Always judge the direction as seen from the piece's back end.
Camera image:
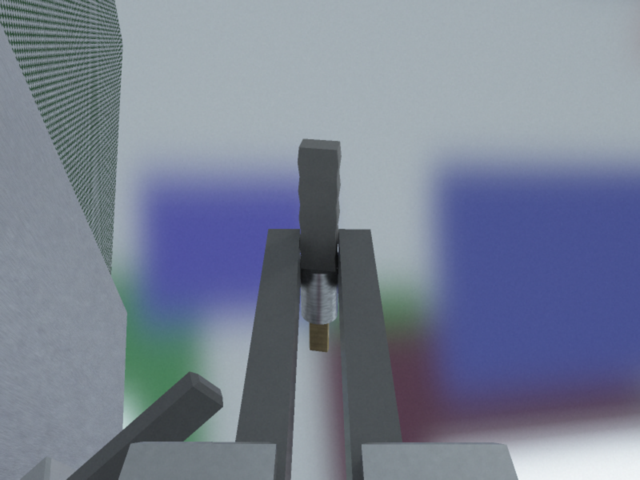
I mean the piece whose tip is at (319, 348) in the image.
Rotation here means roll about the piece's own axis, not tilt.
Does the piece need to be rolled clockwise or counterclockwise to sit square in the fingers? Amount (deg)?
9° counterclockwise

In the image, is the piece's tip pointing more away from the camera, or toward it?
away
